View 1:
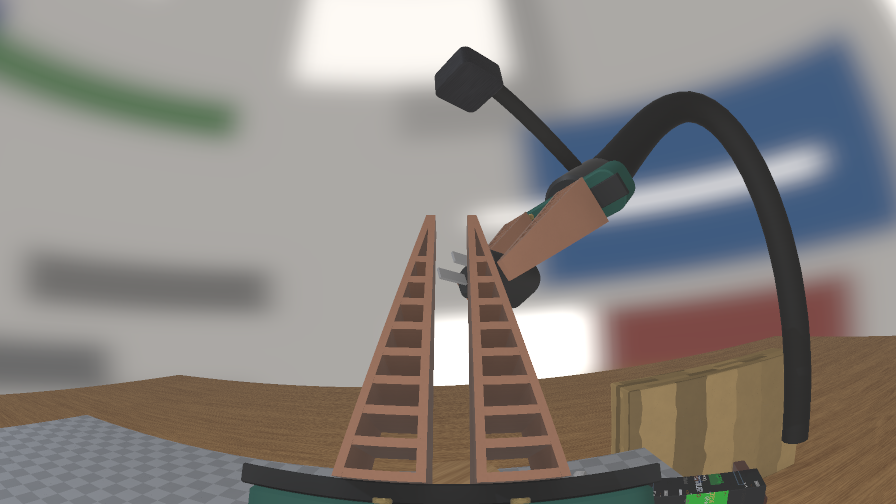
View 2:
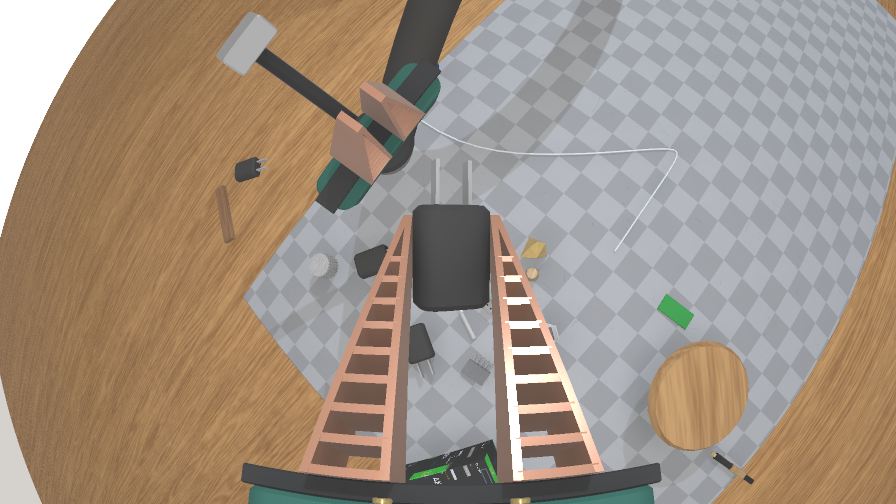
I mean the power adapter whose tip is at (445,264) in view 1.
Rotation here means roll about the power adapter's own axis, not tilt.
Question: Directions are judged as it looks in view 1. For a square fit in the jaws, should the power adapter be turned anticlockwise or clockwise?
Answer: Clockwise
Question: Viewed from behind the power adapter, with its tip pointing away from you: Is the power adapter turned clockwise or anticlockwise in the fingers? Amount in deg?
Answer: Clockwise, 19 degrees
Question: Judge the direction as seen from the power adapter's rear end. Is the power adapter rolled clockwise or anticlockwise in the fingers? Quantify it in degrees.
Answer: Clockwise, 19 degrees
